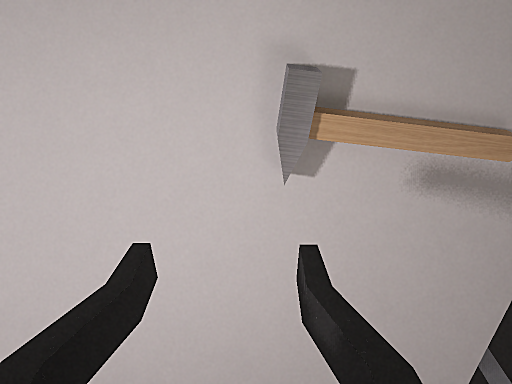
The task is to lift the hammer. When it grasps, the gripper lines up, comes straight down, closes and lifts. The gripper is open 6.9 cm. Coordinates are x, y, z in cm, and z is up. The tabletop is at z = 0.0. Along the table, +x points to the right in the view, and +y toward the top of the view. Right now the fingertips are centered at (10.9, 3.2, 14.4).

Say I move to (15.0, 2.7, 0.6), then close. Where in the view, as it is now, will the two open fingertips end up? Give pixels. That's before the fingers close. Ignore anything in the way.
(249, 154) and (328, 155)

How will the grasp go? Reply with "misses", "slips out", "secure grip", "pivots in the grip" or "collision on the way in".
secure grip

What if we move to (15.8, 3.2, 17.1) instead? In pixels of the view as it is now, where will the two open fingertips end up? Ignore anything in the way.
(255, 308) and (426, 310)

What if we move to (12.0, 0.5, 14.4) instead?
(184, 299) and (316, 300)

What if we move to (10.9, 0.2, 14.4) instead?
(163, 302) and (294, 304)
